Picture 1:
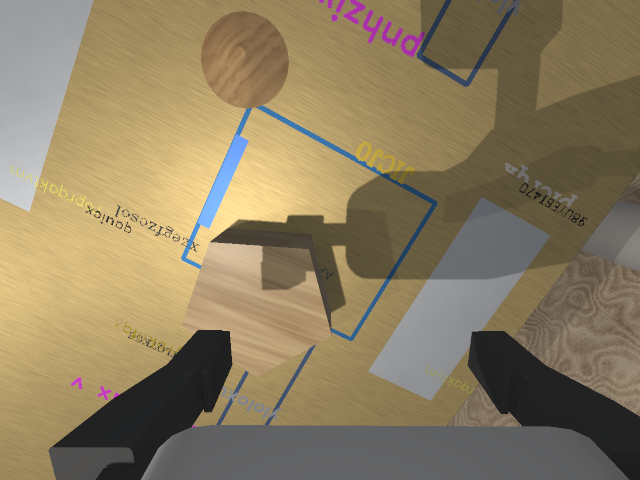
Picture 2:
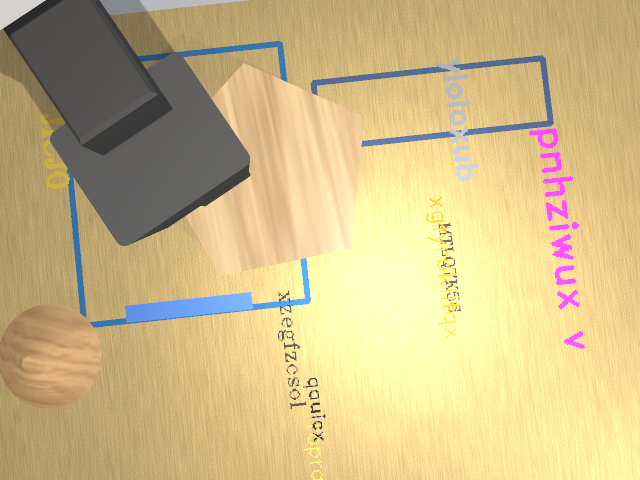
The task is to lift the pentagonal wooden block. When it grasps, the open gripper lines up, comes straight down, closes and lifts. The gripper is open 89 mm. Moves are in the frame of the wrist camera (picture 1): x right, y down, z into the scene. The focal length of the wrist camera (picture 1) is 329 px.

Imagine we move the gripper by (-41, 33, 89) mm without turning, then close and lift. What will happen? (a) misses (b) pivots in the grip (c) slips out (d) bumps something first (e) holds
c

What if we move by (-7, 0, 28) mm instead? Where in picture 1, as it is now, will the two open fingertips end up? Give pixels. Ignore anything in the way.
(233, 327) and (427, 328)

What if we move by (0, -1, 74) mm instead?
(264, 305) and (413, 305)

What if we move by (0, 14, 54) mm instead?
(257, 340) and (423, 340)

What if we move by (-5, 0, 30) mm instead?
(238, 326) and (430, 327)

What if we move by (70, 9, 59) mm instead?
(386, 328) and (548, 328)

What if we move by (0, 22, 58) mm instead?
(259, 353) and (421, 354)

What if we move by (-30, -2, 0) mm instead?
(150, 343) and (387, 343)
